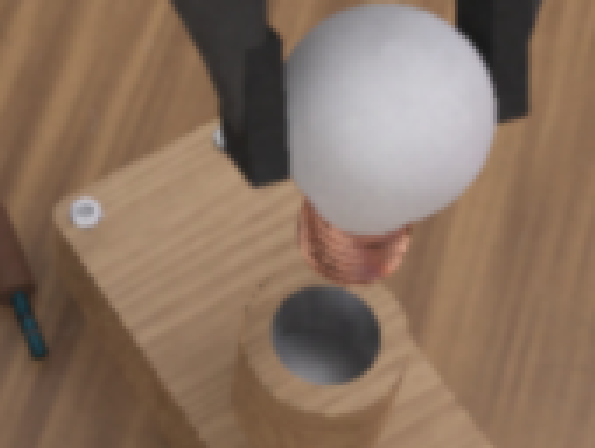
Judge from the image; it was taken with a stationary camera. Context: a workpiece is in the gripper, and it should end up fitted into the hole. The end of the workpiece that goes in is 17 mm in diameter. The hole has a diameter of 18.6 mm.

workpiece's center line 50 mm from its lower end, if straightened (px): (397, 56)
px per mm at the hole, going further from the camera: 5.4
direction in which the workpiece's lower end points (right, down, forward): [-0.01, 0.53, 0.85]
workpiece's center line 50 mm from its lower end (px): (397, 56)
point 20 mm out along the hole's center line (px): (340, 279)
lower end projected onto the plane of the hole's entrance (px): (326, 334)
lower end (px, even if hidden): (350, 239)
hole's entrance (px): (326, 334)
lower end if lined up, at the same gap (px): (350, 239)
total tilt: 0 degrees
